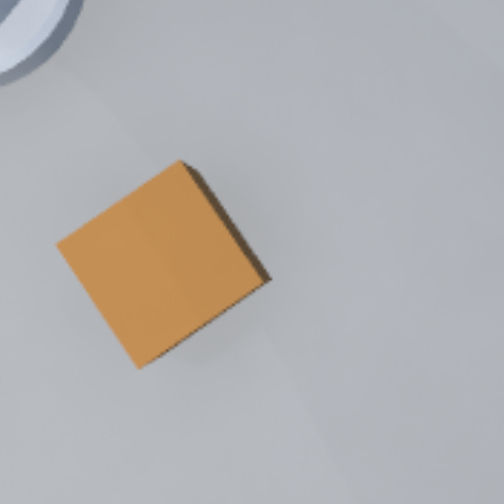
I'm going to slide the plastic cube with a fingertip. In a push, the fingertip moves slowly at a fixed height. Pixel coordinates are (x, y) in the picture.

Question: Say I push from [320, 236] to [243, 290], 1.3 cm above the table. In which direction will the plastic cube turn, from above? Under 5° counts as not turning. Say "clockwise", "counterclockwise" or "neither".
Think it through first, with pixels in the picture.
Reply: In the picture, it goes mostly left.
The center of mass is at [170, 263]. Projected to the push's height, it's at [175, 262].
The push's line passes below the center of mass.
Pushing left, below the center of mass, turns it clockwise.
Answer: clockwise
